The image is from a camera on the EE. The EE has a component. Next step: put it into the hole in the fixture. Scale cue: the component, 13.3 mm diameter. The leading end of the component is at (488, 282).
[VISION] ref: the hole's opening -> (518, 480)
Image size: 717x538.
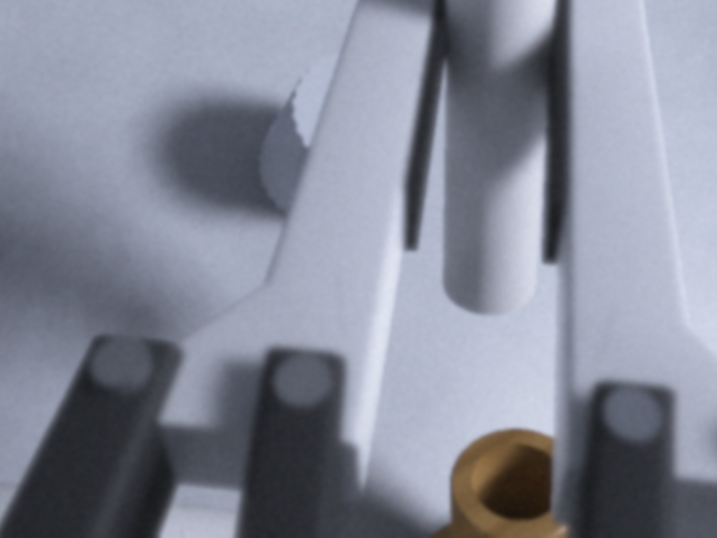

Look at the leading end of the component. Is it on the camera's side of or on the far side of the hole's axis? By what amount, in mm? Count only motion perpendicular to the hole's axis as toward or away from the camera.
far side, 8 mm
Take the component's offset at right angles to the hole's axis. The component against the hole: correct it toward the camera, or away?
toward the camera
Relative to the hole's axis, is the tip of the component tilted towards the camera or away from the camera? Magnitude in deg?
away, 2.0°
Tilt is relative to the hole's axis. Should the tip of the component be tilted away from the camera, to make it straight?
No
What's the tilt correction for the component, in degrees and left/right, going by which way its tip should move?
1.8° right
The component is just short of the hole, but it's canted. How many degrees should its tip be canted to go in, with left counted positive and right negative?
-1.8°
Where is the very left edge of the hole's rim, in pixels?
(472, 479)
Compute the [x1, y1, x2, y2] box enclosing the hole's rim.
[472, 443, 564, 521]
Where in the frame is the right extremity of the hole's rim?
(564, 482)
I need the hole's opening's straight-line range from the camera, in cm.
16.8 cm
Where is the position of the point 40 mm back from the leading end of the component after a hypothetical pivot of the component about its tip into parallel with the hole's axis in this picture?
(489, 31)
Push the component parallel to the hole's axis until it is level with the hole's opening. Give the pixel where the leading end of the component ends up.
(488, 438)
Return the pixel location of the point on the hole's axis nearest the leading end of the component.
(521, 320)
